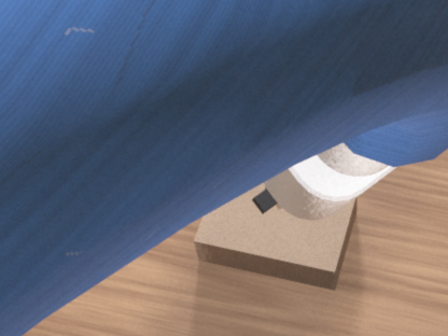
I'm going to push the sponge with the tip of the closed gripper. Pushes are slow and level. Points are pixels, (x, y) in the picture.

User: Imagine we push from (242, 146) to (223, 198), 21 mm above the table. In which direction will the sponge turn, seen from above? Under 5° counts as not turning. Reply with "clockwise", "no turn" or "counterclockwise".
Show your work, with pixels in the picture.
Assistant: In the picture, it goes mostly down.
The center of mass is at (277, 226). Projected to the push's height, it's at (277, 221).
The push's line passes left of the center of mass.
Pushing down, left of the center of mass, turns it counterclockwise.
Answer: counterclockwise
